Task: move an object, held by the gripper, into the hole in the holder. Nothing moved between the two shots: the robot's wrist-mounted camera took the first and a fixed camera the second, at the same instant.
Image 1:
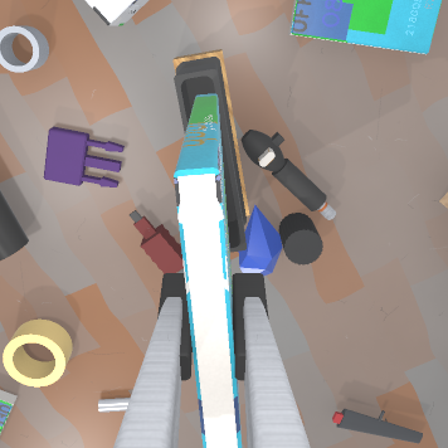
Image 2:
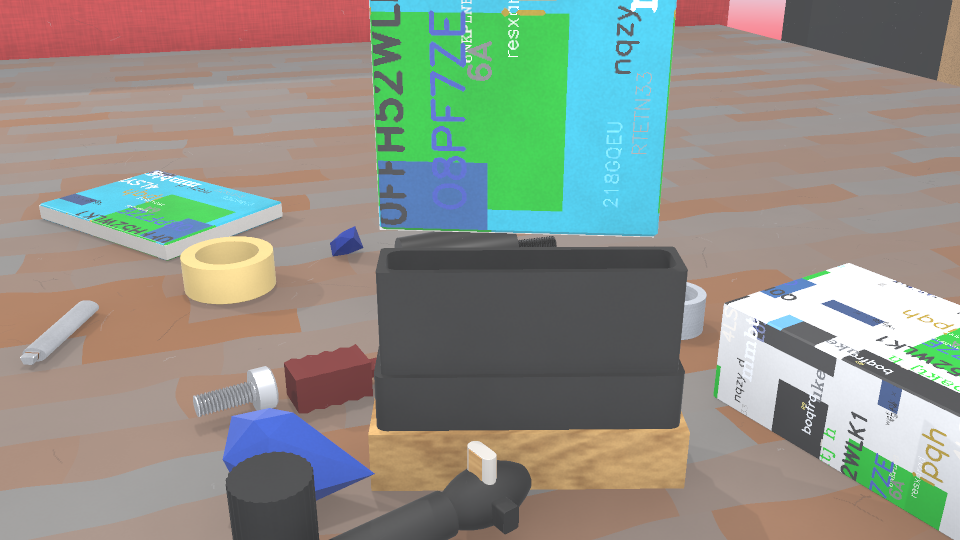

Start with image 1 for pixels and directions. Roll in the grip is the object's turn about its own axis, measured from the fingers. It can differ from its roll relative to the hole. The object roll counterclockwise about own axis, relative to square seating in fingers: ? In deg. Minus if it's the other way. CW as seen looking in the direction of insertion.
5
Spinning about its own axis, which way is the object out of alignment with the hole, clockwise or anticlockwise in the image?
It's out clockwise.
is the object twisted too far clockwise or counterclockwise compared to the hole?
clockwise
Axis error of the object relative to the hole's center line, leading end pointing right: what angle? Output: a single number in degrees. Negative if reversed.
0
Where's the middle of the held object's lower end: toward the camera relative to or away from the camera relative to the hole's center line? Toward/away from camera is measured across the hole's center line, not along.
away
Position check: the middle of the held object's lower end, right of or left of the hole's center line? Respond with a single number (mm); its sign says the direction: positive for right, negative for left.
1
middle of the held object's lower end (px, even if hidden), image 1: (213, 181)
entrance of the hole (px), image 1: (212, 167)
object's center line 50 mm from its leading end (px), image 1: (213, 228)
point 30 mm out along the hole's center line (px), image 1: (211, 189)
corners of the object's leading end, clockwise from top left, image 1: (197, 95), (215, 94), (228, 259), (212, 261)
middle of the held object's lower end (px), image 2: (517, 228)
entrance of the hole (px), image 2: (530, 259)
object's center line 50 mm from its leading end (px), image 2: (520, 54)
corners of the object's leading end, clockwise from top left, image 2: (385, 220), (653, 227), (655, 237), (381, 229)
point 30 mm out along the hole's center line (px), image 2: (532, 160)
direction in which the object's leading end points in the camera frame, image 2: [0.00, 0.92, 0.39]
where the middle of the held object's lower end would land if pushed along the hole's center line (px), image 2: (517, 259)
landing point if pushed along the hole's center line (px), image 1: (213, 175)
